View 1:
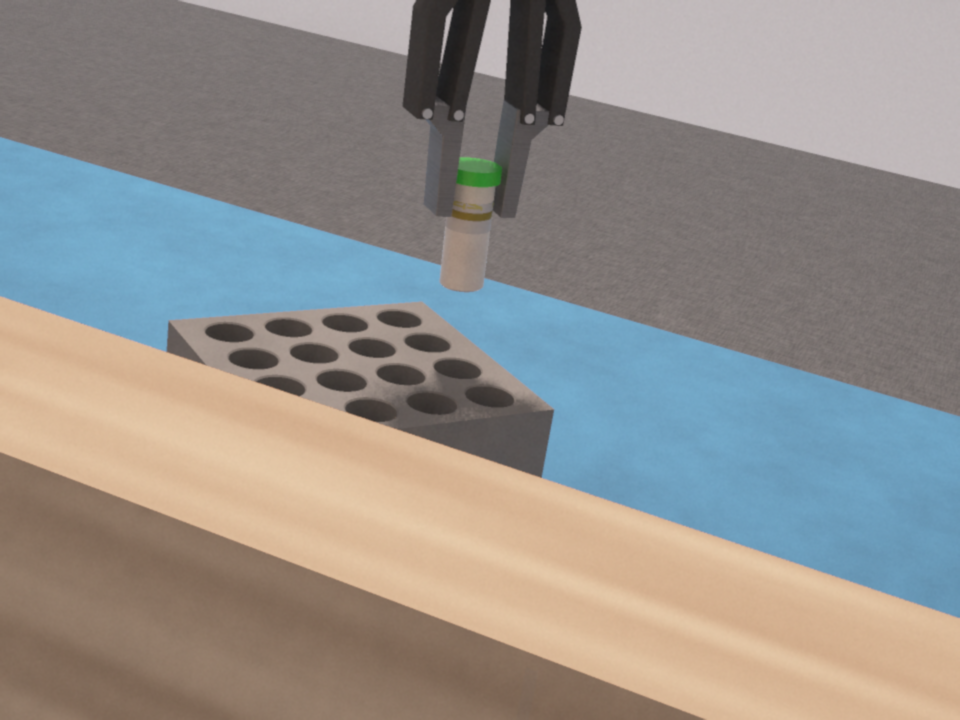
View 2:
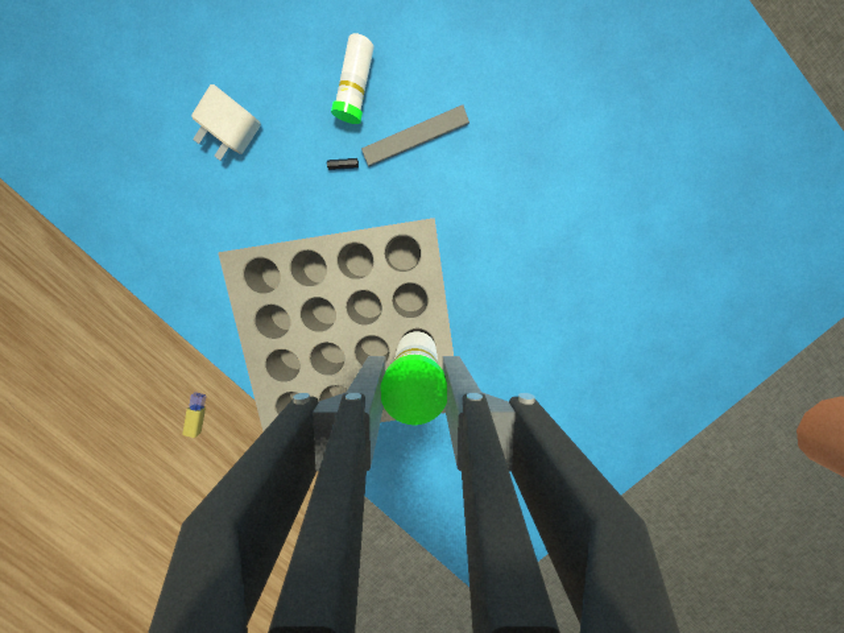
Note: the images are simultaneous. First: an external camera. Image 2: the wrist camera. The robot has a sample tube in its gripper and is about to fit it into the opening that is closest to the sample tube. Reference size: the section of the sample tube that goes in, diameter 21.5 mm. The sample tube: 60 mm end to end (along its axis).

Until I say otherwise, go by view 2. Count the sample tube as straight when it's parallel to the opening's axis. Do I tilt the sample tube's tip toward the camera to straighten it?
Yes.
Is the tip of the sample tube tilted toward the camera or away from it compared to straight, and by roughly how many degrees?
Away from the camera, 2°
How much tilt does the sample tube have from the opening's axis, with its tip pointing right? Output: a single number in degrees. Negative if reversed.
1
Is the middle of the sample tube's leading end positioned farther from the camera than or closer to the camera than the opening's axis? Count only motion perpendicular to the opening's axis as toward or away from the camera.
Closer
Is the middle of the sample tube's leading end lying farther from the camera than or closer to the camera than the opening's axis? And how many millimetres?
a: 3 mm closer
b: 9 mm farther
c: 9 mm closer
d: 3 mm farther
c
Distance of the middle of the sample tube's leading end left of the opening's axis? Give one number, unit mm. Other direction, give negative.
0
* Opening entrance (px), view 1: (457, 368)
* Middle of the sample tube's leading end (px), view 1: (461, 285)
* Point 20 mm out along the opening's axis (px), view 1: (463, 330)
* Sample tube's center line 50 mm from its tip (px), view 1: (472, 185)
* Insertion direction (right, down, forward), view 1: [-0.15, 0.91, 0.39]
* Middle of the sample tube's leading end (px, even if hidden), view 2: (416, 350)
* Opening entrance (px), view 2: (417, 345)
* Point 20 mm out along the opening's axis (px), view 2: (417, 354)
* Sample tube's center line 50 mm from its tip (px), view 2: (414, 383)
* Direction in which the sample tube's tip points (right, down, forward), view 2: [0.03, -0.14, 0.99]
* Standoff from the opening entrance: 40 mm
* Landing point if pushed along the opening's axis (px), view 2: (416, 332)
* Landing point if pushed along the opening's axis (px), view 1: (449, 360)
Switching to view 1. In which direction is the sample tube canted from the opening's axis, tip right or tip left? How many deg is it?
Right, 2 degrees
